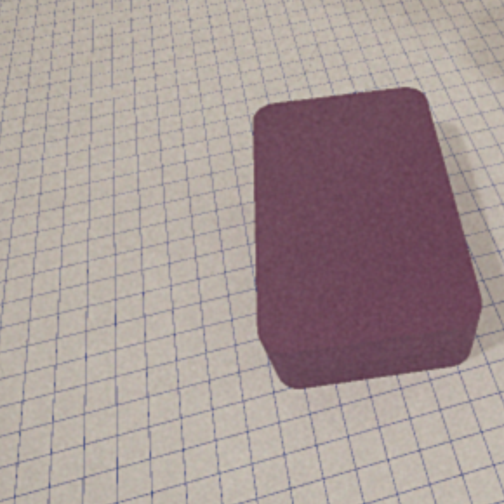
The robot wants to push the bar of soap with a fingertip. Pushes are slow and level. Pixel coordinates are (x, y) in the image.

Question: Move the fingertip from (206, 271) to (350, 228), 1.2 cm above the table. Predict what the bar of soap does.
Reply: It slides along with almost no turn.
